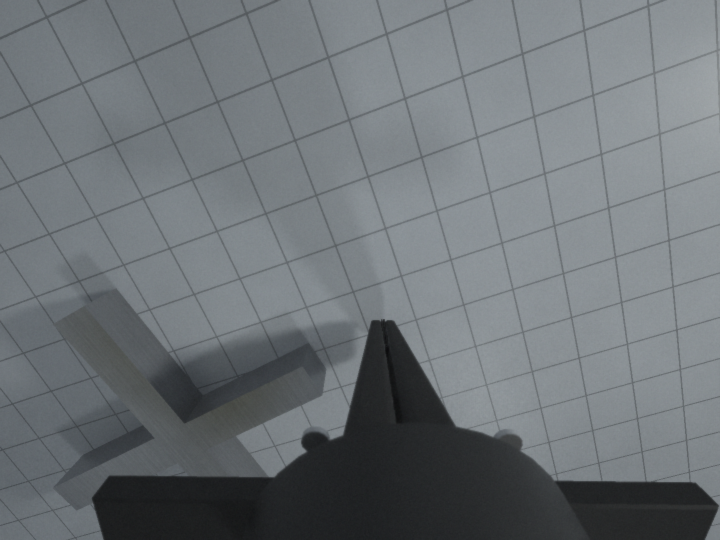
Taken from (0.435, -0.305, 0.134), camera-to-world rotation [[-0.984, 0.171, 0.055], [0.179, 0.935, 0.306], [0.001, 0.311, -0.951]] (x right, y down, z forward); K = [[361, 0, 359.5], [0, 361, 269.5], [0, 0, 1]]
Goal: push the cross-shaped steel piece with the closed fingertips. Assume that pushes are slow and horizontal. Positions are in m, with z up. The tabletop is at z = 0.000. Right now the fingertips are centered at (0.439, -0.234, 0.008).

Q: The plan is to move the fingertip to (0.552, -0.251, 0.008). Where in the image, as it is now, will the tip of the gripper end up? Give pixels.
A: (92, 346)

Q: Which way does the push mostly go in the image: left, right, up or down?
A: left

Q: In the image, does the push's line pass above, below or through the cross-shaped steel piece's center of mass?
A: Above it

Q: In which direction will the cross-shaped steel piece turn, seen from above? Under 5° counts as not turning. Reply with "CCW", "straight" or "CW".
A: CCW
